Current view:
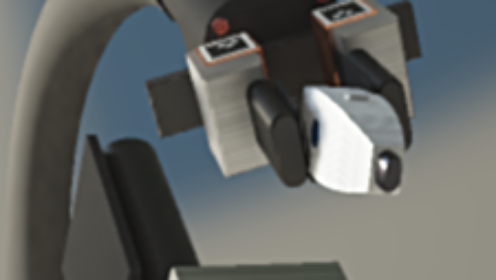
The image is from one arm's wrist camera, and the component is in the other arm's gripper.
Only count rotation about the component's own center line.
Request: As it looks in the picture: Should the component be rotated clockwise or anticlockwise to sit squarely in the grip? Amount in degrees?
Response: anticlockwise, 19°

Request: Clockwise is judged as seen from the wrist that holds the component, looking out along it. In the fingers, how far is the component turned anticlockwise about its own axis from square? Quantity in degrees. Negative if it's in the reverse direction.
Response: 19

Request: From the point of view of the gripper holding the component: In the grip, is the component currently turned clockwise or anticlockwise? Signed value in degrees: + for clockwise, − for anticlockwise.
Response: -19
